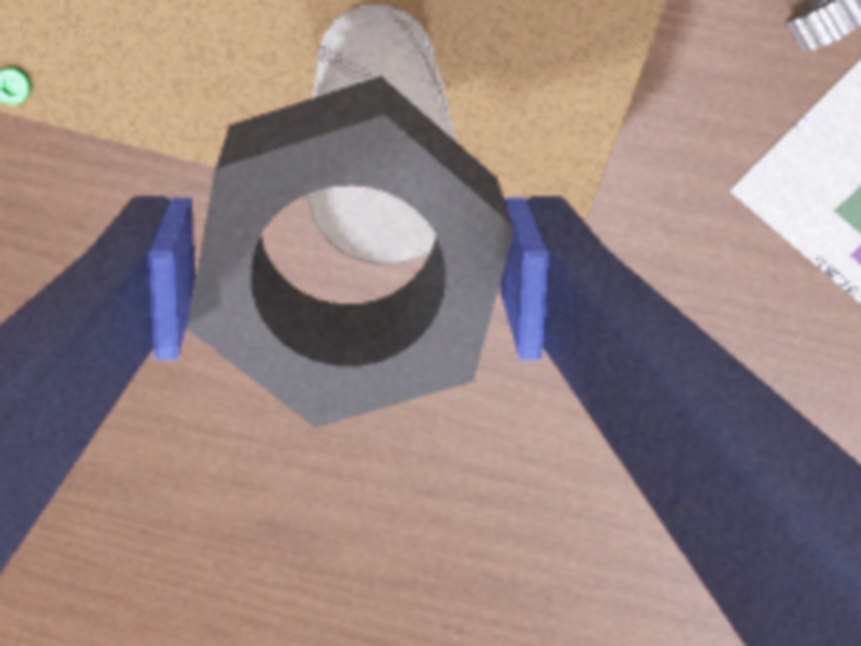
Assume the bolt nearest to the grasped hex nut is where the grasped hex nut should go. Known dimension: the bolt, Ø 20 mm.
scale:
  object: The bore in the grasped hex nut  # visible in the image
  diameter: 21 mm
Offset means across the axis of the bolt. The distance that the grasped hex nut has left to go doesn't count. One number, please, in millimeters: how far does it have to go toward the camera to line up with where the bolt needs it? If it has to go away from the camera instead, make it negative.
+2.9 mm
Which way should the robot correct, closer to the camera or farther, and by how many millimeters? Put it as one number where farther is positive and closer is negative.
-2.9 mm
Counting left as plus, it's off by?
4.6 mm
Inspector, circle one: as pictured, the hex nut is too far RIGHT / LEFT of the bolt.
Left
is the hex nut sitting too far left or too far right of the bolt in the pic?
too far left
